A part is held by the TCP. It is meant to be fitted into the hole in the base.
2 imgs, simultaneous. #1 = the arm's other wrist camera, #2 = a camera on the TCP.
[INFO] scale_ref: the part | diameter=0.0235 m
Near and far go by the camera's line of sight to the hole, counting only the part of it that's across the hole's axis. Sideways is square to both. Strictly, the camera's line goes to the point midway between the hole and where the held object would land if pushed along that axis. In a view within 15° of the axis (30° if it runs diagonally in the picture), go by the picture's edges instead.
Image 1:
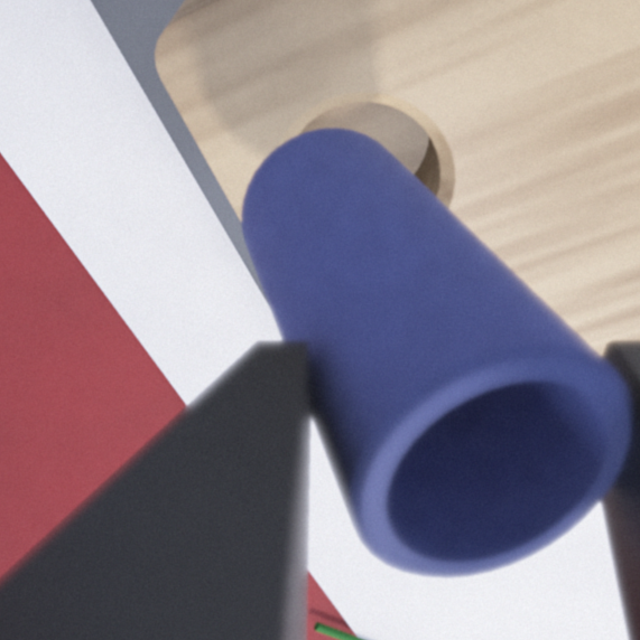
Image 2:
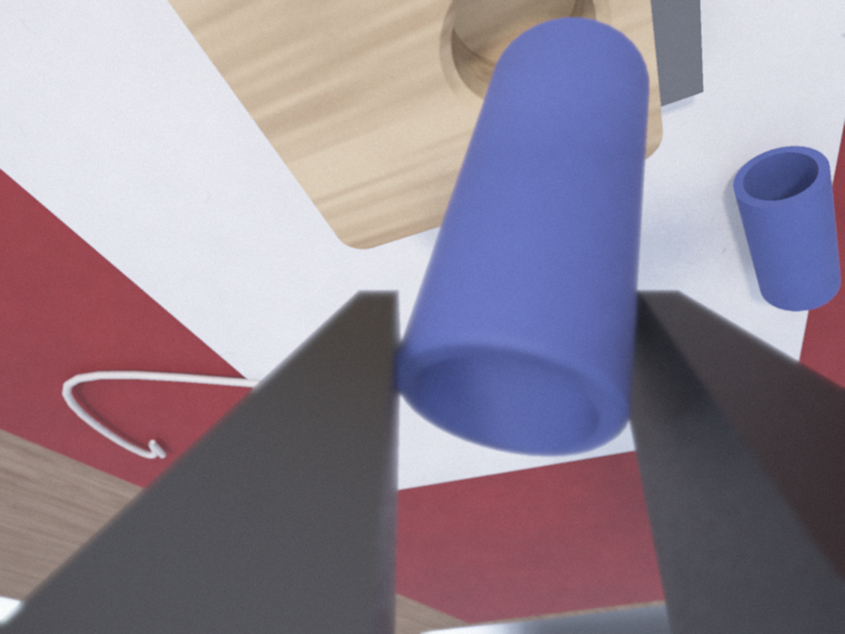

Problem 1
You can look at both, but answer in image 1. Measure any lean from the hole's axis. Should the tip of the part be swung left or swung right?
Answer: It should be swung right.
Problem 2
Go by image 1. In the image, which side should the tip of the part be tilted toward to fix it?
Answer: Right
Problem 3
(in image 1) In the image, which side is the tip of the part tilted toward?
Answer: Left
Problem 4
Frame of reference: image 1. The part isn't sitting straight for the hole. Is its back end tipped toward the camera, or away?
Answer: Toward
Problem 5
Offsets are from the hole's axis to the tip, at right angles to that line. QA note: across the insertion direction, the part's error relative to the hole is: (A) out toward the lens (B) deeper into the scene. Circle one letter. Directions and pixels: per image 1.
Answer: A
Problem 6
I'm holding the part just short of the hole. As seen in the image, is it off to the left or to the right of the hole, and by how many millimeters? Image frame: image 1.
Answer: To the left, 5 mm
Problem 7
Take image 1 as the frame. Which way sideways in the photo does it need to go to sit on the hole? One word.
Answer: right
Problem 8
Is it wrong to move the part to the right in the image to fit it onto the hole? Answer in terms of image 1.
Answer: No
